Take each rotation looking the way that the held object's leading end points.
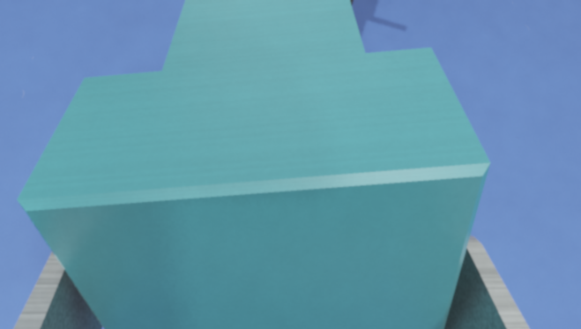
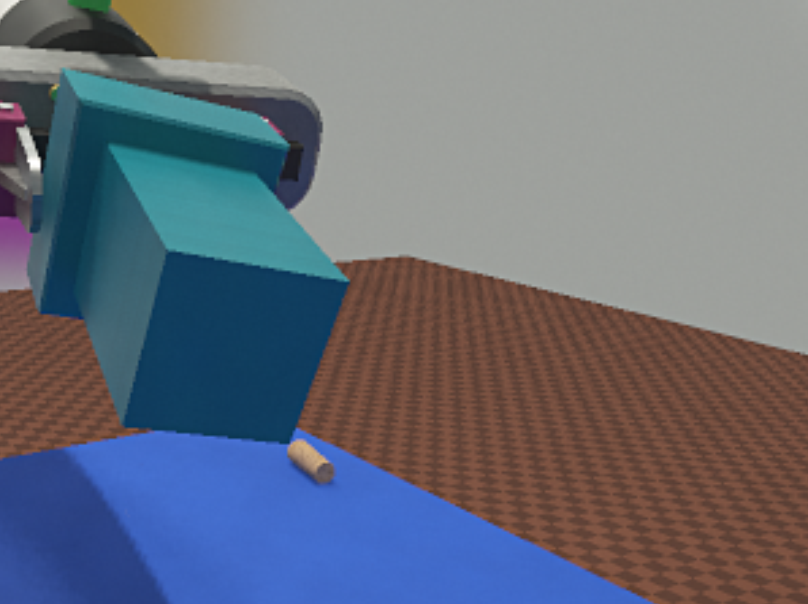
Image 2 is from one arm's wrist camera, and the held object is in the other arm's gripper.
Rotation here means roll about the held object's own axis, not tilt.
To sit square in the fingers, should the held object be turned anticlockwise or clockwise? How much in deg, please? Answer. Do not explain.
8° clockwise
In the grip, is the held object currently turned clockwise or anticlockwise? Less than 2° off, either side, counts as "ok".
anticlockwise
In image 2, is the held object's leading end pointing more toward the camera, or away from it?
toward
